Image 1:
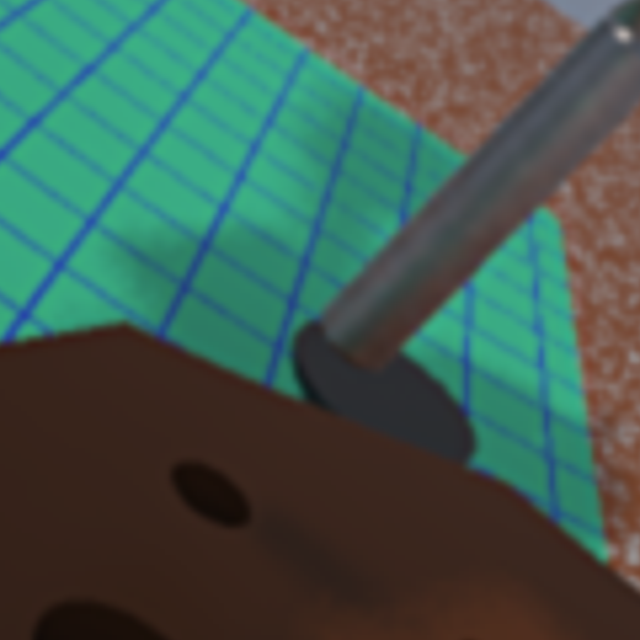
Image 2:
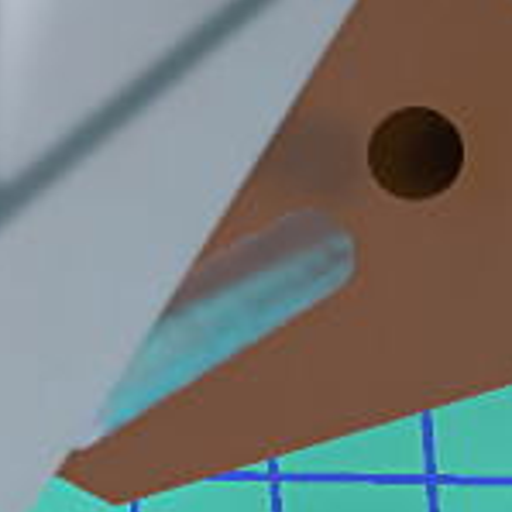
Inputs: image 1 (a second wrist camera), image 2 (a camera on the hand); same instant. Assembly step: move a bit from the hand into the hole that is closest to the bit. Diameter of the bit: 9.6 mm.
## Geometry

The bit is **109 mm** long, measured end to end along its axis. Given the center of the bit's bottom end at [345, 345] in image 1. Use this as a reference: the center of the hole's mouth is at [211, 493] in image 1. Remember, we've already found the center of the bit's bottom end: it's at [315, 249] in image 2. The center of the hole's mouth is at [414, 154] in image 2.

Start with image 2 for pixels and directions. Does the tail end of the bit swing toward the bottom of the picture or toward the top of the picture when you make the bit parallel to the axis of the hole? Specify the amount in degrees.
up, 5°

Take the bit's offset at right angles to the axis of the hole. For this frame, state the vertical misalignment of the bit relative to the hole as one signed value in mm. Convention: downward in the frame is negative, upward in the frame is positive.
-5.9 mm

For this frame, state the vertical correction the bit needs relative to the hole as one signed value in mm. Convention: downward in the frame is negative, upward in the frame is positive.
+5.9 mm

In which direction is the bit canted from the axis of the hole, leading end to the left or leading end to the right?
right

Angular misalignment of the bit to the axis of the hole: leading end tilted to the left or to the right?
right
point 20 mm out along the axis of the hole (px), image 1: [297, 375]
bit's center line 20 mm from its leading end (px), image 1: [461, 226]
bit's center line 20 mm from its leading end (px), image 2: [219, 306]
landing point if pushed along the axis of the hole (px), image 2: [388, 202]
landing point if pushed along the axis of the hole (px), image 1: [242, 485]

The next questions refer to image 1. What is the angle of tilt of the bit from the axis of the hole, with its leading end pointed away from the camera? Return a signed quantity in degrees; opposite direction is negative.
-4

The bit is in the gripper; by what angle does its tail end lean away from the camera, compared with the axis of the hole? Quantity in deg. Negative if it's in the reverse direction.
4
